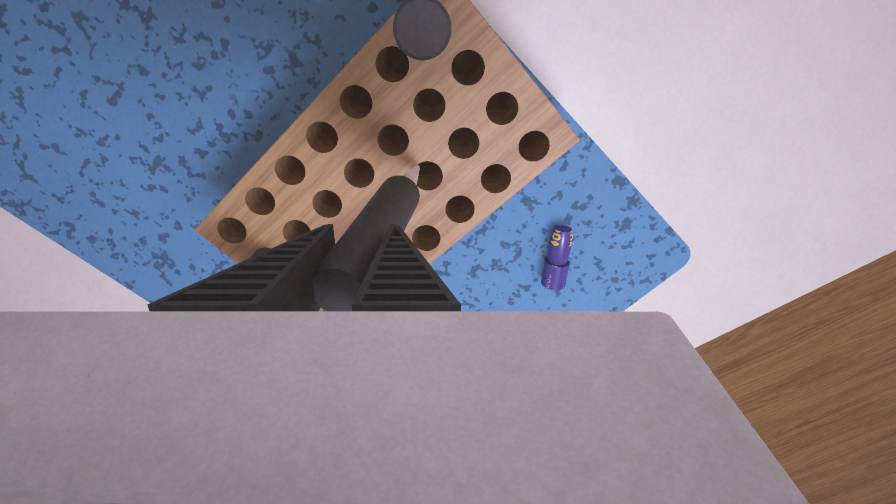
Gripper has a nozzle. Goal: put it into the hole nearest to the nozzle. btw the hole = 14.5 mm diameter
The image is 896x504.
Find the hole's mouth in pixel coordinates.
x=427, y=176

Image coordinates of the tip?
x=417, y=167

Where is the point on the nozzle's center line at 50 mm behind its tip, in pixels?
x=393, y=204

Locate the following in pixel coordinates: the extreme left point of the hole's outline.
x=412, y=173

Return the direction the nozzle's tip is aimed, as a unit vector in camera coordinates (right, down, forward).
[0.12, -0.45, 0.89]

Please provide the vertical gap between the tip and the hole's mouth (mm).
1 mm

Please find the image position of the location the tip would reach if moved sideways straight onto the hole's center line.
x=427, y=176

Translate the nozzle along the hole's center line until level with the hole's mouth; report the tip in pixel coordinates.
x=417, y=166

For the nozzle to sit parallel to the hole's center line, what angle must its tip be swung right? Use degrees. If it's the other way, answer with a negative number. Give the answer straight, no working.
-6.8

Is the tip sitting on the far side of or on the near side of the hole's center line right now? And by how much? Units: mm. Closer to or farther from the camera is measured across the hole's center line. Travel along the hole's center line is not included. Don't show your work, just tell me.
Near side, 4 mm

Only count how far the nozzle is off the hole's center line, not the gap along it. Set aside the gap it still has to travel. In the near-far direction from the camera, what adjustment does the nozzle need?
Move it farther from the camera.

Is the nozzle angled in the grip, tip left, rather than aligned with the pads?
No

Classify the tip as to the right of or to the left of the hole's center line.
Left

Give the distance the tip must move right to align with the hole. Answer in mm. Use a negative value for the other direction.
6
